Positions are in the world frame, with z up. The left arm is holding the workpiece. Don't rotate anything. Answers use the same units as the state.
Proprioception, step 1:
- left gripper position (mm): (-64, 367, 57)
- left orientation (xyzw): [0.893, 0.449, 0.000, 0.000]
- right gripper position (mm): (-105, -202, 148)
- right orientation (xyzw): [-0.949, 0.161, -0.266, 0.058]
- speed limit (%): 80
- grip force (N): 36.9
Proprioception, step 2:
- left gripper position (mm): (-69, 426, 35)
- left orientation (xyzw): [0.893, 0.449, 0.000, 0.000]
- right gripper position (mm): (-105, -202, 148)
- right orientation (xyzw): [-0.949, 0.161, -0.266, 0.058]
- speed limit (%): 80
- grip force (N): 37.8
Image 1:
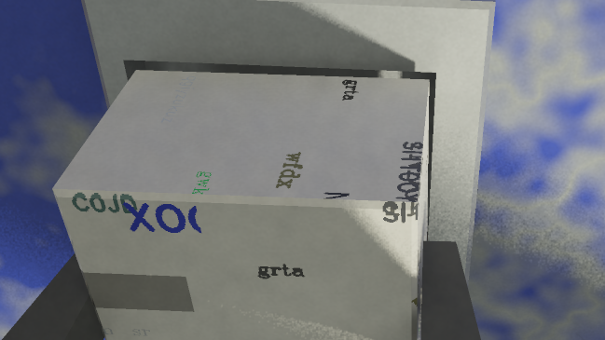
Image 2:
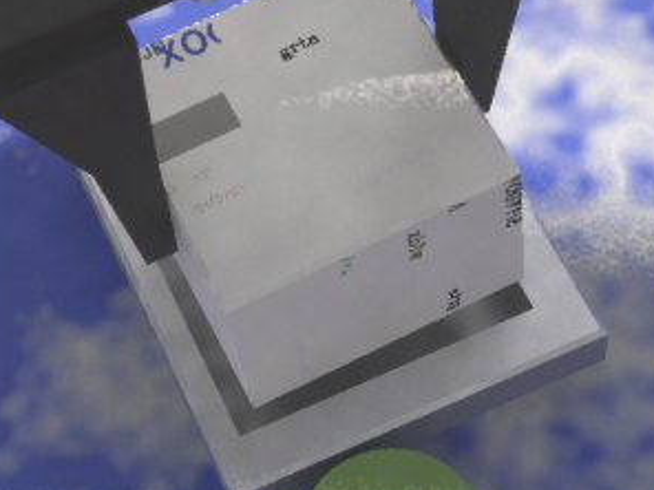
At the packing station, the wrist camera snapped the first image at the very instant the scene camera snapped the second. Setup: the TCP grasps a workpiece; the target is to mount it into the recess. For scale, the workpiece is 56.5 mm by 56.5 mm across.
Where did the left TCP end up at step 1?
(-64, 367, 57)
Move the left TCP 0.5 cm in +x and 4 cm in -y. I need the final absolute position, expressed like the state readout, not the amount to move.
(-64, 386, 35)
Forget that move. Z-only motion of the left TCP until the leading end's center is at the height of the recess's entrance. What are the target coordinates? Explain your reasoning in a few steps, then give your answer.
Now at (-69, 426, 35)
Move by (0, 0, -2)
x: -69 + 0 = -69
y: 426 + 0 = 426
z: 35 - 2 = 33
Answer: (-69, 426, 33)
